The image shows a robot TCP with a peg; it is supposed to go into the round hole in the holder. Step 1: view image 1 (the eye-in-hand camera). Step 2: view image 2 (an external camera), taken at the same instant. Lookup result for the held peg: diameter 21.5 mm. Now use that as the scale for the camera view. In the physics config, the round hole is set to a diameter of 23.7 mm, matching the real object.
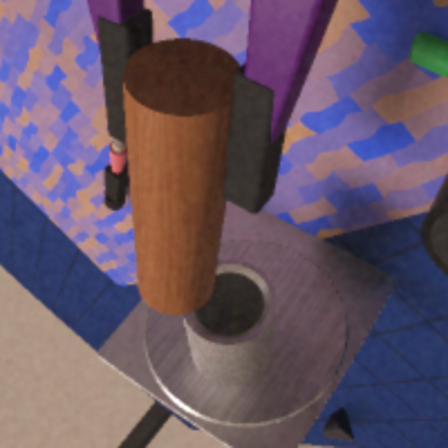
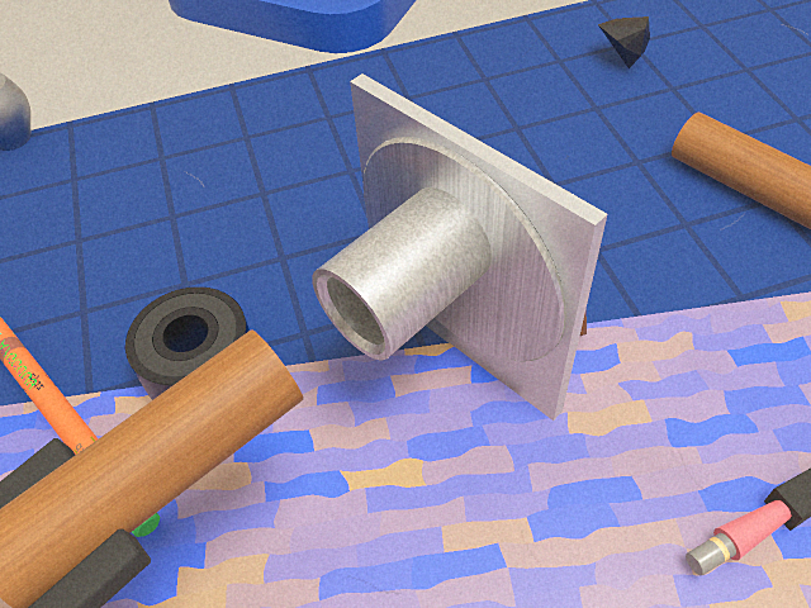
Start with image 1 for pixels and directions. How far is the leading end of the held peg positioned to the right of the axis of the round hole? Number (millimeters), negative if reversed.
-15.1
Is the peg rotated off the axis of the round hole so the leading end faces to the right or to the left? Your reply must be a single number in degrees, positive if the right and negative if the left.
-7.2
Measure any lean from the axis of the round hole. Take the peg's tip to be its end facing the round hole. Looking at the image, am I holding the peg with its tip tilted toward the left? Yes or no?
Yes
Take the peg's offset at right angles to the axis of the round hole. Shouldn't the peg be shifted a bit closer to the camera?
No
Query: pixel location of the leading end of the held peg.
(175, 280)
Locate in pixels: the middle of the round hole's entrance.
(228, 300)
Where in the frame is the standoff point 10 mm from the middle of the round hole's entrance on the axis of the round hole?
(227, 286)
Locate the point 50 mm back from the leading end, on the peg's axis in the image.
(180, 164)
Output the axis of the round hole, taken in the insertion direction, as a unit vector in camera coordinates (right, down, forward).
[0.10, 0.60, 0.79]
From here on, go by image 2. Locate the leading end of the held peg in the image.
(277, 365)
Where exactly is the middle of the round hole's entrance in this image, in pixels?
(350, 315)
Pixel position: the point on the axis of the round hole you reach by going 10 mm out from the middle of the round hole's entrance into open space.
(323, 337)
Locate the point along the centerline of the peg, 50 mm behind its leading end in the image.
(97, 497)
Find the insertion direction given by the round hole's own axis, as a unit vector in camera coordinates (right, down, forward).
[0.70, -0.58, 0.41]
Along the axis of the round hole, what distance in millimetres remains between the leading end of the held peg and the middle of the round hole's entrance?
29.1 mm
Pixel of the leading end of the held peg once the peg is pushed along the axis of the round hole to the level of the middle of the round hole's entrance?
(362, 296)
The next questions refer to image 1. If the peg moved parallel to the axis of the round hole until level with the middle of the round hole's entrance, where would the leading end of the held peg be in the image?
(185, 323)
